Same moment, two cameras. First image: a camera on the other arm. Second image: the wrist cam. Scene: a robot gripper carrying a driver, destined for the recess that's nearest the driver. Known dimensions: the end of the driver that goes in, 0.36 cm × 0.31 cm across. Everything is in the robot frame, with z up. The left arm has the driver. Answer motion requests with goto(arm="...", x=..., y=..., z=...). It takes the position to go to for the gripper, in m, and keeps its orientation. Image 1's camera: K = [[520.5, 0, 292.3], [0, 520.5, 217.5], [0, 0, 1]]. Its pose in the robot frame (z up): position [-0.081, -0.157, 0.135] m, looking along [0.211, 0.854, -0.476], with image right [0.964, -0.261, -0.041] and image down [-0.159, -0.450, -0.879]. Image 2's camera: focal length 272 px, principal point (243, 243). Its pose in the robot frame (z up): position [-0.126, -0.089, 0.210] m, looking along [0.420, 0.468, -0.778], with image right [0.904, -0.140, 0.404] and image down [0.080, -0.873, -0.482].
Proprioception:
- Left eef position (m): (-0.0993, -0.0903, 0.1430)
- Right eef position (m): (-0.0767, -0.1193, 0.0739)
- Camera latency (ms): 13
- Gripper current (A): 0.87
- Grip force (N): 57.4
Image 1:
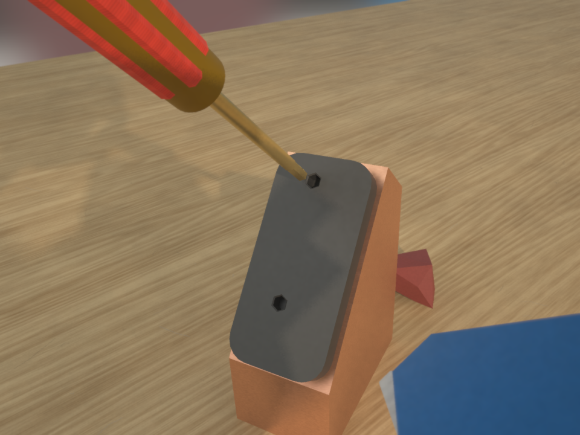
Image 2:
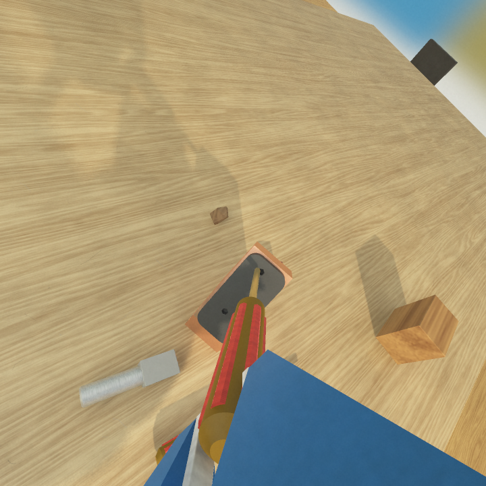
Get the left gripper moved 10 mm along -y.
goto(arm="left", x=-0.0993, y=-0.1003, z=0.1430)
